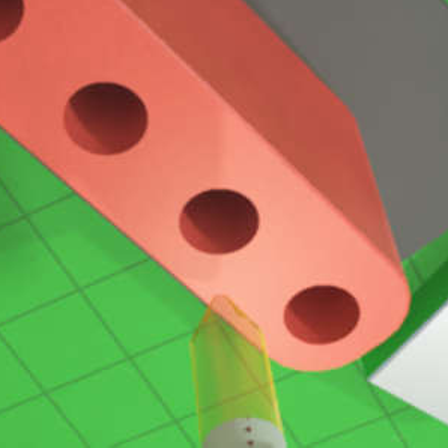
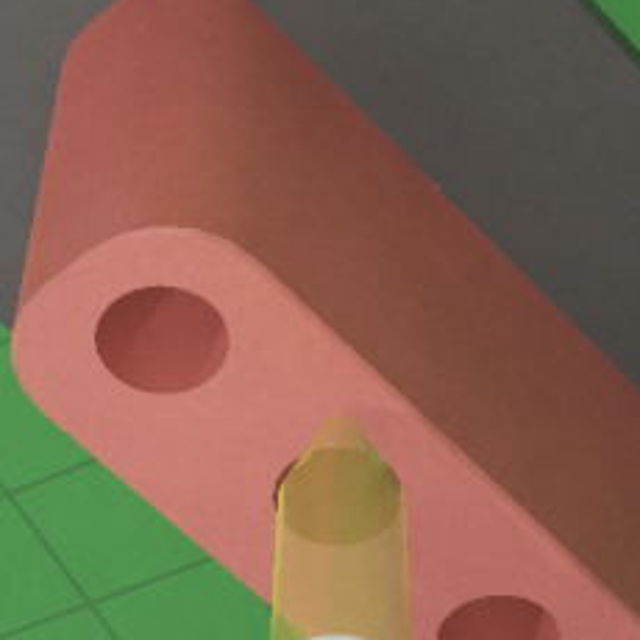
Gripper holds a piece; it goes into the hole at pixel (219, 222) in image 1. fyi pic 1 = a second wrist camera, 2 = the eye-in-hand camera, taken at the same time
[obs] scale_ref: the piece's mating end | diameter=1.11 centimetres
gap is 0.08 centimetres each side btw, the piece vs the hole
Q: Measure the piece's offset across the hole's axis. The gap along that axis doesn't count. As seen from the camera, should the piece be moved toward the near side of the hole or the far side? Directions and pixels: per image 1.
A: near
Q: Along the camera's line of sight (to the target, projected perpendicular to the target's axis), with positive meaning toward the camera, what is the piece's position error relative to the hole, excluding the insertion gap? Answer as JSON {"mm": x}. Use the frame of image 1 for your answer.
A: {"mm": -12.3}
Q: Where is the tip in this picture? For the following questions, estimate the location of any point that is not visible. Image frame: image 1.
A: (220,301)
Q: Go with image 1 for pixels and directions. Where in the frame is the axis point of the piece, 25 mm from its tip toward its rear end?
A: (239,420)
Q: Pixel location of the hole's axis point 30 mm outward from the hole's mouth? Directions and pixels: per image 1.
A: (229,359)
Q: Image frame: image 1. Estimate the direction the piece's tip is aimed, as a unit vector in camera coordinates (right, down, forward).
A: [-0.06, -0.43, 0.90]
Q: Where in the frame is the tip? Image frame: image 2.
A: (341,426)
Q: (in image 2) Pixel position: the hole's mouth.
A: (337,497)
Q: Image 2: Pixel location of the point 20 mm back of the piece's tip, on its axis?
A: (340,589)
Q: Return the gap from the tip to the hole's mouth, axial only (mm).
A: 3.9 mm
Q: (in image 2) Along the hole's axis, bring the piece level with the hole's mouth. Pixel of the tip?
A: (339,398)
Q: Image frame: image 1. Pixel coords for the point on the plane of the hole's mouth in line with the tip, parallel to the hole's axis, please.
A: (219,284)
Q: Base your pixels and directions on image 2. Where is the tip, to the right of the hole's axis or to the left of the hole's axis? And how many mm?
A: right, 0.9 mm
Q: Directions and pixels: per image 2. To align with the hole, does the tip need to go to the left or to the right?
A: left
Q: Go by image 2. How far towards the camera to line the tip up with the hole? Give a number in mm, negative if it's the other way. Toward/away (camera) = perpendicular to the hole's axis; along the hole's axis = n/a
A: -12.3
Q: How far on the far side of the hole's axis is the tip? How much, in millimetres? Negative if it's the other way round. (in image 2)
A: -12.3
